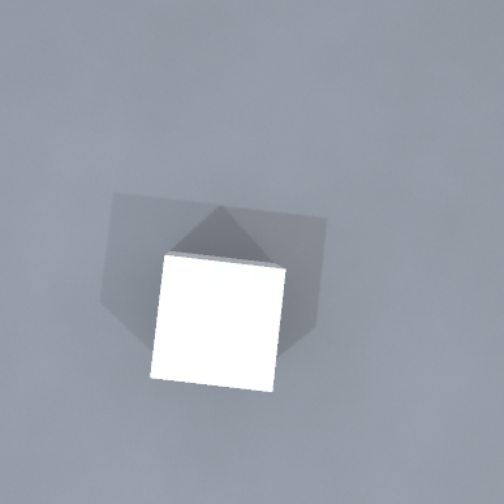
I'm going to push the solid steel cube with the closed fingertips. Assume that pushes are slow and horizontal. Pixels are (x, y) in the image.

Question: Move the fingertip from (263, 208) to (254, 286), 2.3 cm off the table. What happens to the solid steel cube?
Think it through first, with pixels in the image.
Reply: In the image, it goes mostly down.
The center of mass is at (216, 316).
The push's line passes right of the center of mass.
Pushing down, right of the center of mass, turns it clockwise.
Answer: It slides, and turns clockwise by about 15° (seen from above).
